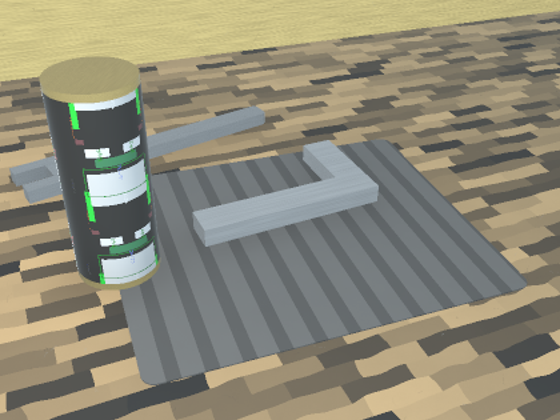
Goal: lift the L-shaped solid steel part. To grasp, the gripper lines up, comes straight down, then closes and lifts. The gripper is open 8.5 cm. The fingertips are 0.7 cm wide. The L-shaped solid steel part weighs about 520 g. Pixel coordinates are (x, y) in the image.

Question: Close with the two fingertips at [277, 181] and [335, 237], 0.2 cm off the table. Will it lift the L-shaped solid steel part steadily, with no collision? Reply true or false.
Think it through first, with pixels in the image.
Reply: Way in: clear.
The fingers overlap it by 1.2 cm from their tips.
Width at the pads: 2.4 cm
Once gripped, the pads press on it head-on.
Weight: about 520 g
Center of mass: [302, 193], 1.2 cm horizontally from the middle of where it's gripped
The pads can hold that.
Answer: true
